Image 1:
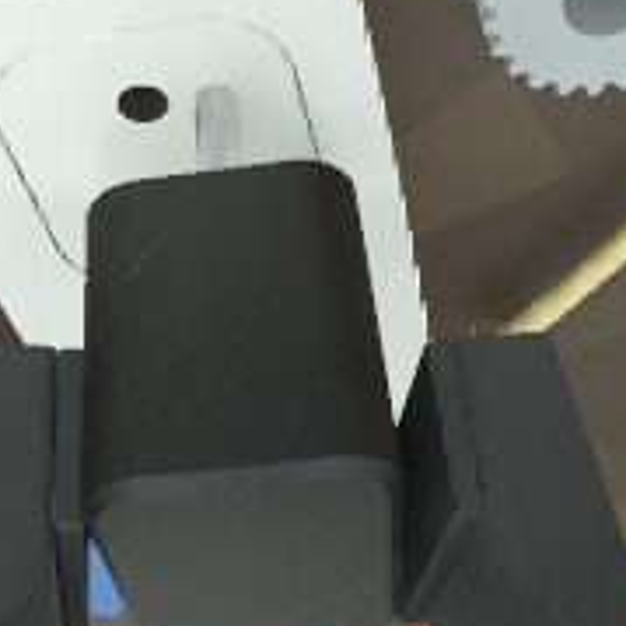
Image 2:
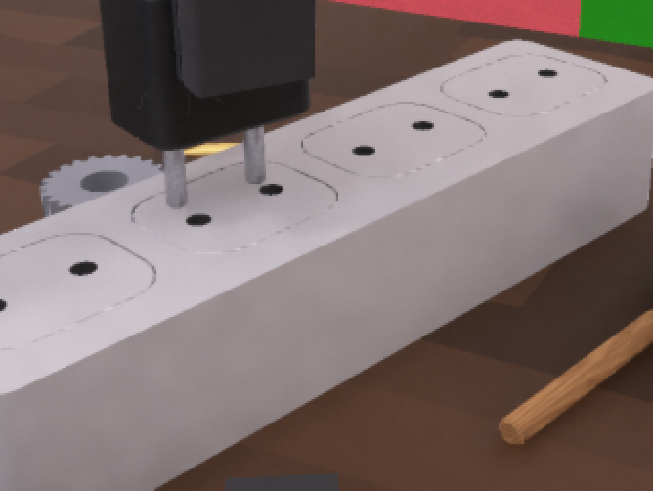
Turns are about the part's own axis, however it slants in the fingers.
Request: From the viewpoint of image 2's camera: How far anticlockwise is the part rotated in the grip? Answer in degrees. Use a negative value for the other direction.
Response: 10
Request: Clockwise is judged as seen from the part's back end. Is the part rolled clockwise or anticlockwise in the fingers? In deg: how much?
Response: anticlockwise, 10 degrees
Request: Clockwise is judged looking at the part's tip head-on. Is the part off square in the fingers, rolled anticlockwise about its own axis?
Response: no
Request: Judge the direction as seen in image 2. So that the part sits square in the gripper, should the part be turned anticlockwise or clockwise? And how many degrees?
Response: clockwise, 10 degrees
